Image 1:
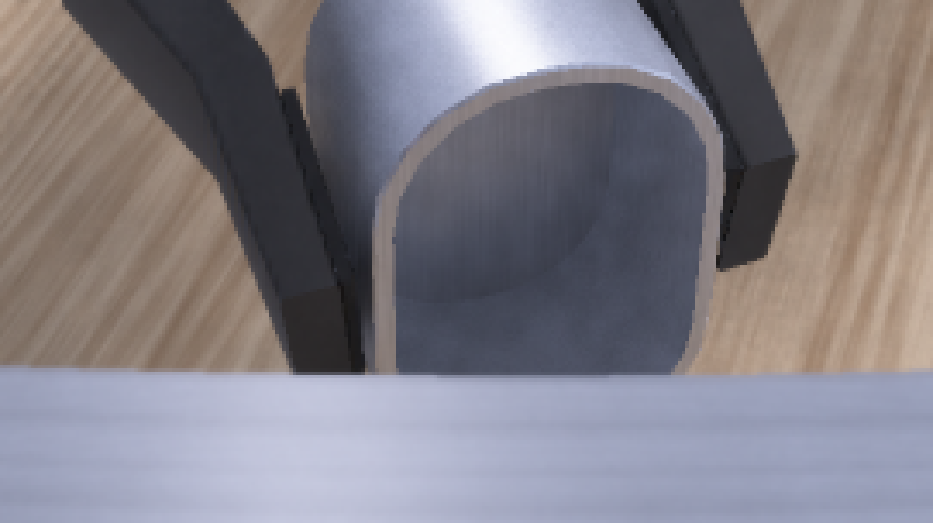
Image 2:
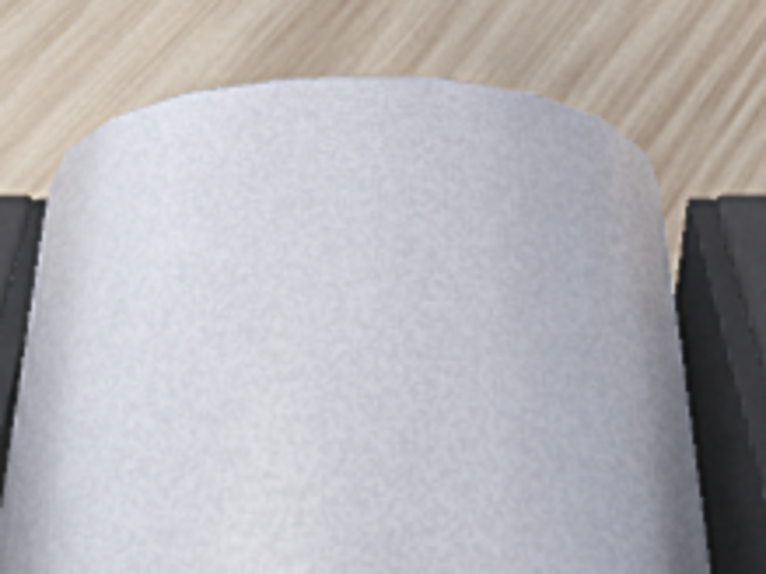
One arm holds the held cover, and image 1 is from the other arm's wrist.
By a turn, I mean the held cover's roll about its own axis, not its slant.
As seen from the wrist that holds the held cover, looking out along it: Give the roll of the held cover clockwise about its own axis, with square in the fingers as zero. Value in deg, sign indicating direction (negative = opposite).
-7
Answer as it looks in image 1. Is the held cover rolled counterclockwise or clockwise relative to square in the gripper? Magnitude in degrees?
clockwise, 7°
